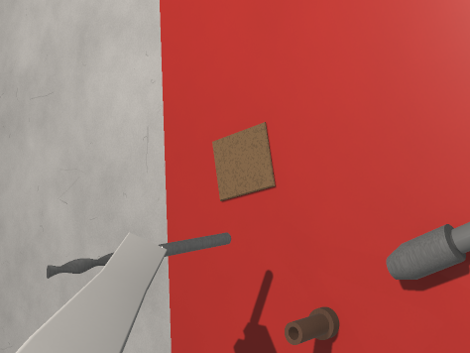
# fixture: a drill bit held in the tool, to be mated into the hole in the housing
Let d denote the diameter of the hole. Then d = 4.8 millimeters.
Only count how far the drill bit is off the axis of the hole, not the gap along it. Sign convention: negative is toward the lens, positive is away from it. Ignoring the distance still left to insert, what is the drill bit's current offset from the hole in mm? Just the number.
16.9

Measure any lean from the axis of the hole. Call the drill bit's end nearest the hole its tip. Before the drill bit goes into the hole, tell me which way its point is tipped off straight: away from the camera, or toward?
Toward

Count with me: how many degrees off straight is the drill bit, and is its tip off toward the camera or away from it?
8.6 degrees, toward the camera.

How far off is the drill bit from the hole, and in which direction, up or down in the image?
39.7 mm up

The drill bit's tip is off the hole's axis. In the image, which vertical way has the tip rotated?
Up

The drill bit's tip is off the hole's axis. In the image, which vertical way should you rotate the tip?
Down
